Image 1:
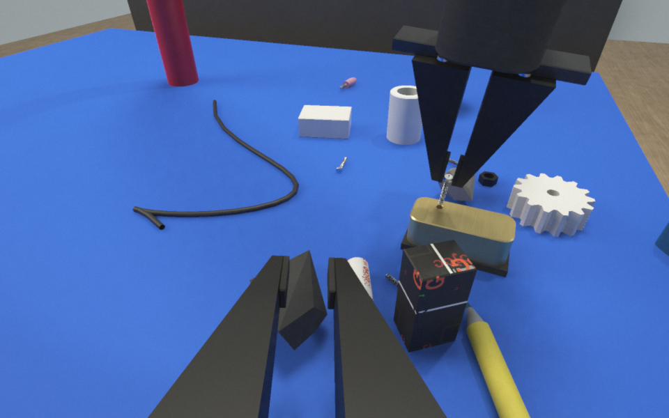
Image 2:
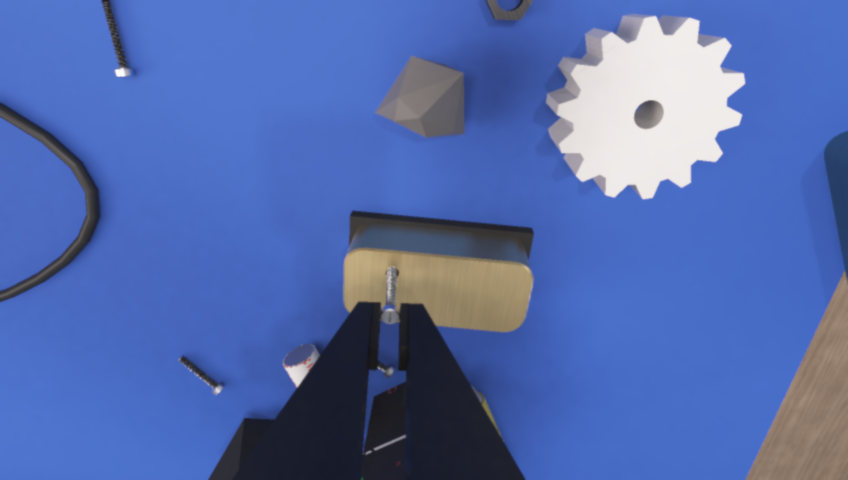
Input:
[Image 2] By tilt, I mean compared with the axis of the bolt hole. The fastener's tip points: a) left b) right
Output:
a

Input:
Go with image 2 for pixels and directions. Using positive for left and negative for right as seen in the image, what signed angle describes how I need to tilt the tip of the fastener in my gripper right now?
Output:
-6°

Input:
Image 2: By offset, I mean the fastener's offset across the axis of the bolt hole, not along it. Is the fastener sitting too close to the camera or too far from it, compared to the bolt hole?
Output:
Too close

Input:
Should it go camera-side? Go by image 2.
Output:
No.

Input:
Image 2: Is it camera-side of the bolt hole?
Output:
Yes.

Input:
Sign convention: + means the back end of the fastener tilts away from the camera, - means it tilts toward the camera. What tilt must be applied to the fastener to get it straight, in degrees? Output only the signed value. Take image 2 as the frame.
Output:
-7

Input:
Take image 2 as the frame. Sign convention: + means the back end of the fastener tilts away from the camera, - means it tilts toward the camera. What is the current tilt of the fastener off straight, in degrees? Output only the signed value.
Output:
+7
